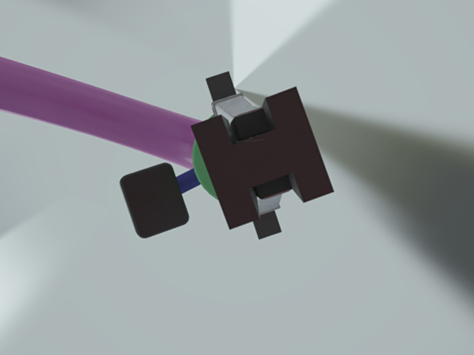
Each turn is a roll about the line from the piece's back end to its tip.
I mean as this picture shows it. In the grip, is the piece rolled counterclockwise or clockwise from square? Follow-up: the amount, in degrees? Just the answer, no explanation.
Counterclockwise, 2°
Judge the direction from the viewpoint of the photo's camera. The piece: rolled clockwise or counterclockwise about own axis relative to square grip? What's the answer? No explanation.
Counterclockwise
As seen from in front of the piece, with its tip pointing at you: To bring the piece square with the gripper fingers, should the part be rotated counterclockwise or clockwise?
Clockwise
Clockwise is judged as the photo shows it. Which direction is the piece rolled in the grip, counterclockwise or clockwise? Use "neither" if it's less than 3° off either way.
neither
